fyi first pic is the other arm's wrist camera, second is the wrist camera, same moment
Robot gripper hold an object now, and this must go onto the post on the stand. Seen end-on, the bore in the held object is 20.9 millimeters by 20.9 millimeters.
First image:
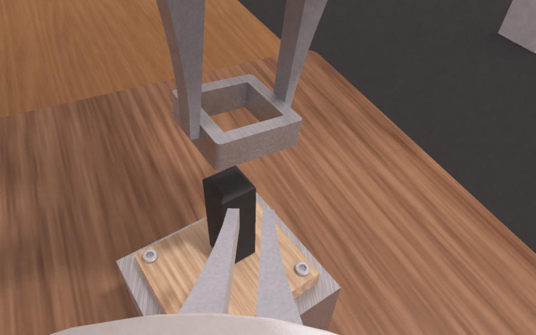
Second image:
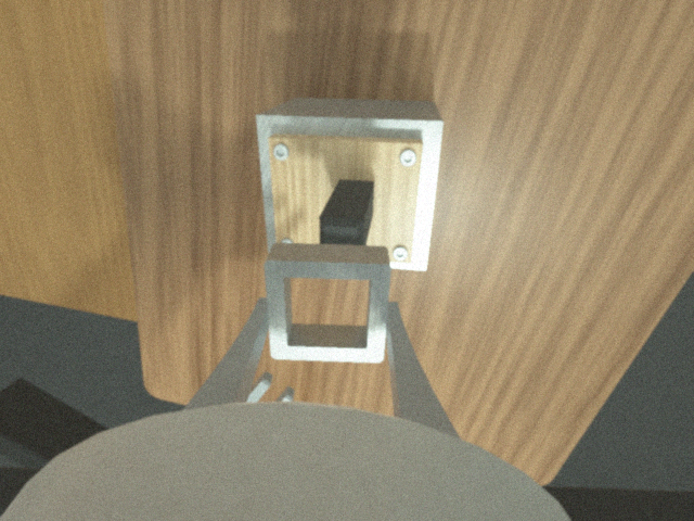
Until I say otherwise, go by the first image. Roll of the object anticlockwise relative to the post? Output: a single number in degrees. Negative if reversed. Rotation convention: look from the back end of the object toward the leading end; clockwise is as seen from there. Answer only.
-0.9
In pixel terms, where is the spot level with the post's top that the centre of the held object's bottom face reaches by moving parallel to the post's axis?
(236,184)
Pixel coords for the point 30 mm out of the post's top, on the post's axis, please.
(225,115)
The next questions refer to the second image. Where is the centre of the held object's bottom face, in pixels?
(329,293)
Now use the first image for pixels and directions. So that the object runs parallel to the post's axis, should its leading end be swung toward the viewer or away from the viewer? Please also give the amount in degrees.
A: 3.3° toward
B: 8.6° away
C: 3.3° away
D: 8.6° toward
C
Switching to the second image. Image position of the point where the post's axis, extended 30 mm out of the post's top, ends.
(322,290)
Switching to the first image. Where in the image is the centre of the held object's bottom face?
(234,131)
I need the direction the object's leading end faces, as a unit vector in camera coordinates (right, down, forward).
[-0.13, 0.75, 0.65]
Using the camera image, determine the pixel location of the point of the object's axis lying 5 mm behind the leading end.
(235,118)
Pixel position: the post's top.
(228,180)
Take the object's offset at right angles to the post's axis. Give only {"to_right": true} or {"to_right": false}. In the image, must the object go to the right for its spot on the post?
{"to_right": false}
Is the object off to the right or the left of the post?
It's off to the right.
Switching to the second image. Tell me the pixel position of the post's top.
(340,241)
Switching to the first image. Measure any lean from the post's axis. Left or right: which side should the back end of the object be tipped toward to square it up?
Left
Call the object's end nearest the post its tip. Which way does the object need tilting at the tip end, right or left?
Right
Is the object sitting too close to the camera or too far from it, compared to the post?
Too close
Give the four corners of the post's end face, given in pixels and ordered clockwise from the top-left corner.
(209,177), (233,166), (248,183), (223,194)
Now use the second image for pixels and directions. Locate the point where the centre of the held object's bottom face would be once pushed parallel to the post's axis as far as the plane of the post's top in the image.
(343,251)
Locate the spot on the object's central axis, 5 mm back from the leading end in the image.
(328,303)
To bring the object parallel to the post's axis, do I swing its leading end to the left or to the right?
right
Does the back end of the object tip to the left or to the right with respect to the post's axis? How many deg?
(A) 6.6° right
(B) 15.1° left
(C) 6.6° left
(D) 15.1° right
A
